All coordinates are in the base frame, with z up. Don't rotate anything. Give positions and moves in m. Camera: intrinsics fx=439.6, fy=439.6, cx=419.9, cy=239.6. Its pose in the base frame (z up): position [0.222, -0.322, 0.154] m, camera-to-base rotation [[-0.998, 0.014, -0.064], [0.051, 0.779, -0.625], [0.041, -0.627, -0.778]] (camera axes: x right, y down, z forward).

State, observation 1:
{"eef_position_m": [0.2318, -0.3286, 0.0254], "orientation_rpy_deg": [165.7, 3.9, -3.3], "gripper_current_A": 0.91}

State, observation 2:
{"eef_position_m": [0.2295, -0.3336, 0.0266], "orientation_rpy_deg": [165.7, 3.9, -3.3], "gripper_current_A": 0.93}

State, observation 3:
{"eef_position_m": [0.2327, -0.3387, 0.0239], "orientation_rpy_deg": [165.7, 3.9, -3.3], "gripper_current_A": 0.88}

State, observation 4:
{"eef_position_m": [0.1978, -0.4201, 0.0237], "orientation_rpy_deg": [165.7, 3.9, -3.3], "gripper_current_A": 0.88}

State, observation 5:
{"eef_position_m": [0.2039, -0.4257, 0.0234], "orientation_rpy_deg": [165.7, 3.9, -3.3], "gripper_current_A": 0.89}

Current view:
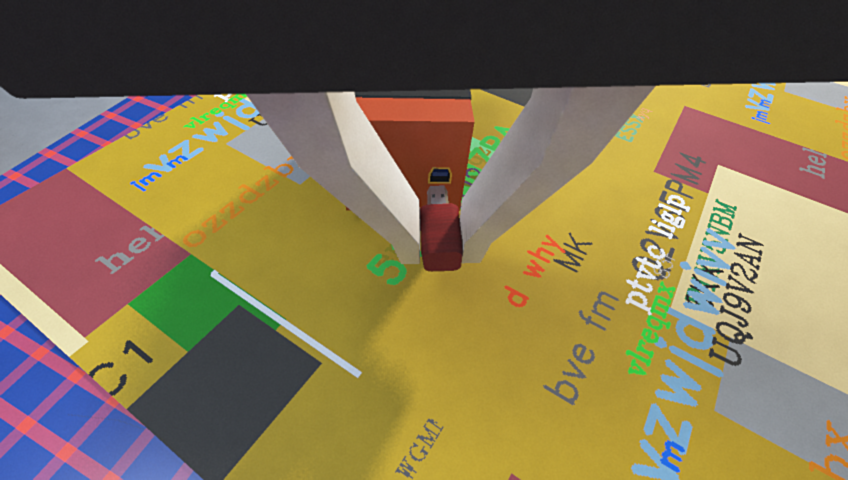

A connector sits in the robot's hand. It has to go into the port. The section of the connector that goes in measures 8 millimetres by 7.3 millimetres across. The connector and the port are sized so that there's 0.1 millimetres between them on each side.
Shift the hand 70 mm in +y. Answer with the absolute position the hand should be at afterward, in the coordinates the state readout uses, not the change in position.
[0.2039, -0.3557, 0.0234]

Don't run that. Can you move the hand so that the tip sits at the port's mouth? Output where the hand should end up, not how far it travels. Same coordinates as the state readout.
[0.2018, -0.4360, 0.0226]

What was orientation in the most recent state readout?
[165.7, 3.9, -3.3]
